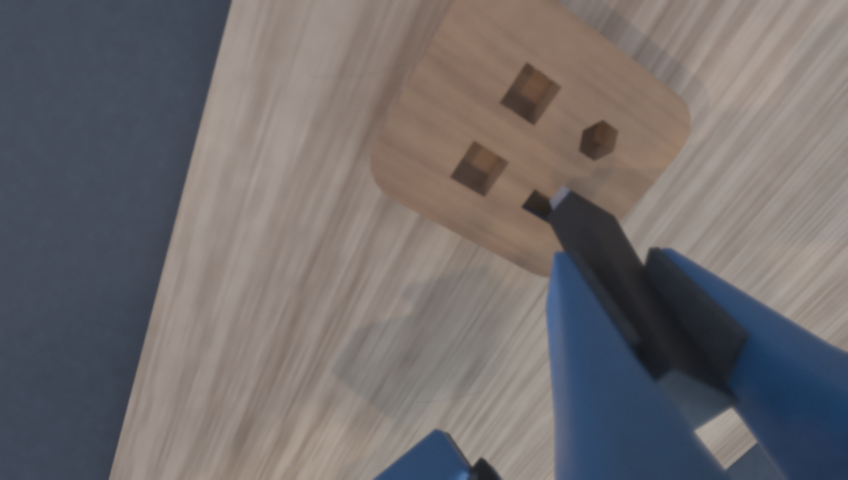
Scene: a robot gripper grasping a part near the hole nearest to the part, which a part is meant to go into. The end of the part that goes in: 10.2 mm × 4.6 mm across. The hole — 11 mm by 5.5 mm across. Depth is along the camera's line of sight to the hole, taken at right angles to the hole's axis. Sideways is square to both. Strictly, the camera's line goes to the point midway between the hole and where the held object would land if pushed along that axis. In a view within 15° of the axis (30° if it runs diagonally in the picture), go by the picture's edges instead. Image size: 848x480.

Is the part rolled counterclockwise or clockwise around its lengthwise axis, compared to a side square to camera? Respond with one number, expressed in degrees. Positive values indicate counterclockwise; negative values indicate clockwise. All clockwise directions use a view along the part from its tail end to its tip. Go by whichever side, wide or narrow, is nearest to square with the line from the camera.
25.5
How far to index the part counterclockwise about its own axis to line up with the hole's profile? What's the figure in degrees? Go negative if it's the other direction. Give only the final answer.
-0.9
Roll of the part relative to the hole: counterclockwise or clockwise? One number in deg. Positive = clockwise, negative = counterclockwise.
-0.9
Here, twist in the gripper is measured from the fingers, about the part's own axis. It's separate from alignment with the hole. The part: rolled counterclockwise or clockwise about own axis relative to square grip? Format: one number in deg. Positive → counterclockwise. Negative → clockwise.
-30.5
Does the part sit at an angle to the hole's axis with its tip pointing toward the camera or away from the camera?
toward
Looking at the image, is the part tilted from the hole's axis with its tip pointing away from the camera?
no
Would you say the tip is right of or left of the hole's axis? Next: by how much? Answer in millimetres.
right, 6 mm
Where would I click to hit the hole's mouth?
(545, 208)
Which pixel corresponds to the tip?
(572, 202)
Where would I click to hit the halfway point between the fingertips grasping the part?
(605, 276)
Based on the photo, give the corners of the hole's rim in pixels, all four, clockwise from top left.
(534, 188), (570, 210), (556, 227), (520, 207)
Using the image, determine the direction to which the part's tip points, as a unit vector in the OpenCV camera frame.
[0.00, -0.56, 0.83]
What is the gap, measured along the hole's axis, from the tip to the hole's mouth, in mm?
3 mm
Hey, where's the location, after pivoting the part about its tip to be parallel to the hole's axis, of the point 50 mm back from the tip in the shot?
(709, 351)
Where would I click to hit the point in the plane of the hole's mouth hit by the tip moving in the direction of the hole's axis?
(567, 196)
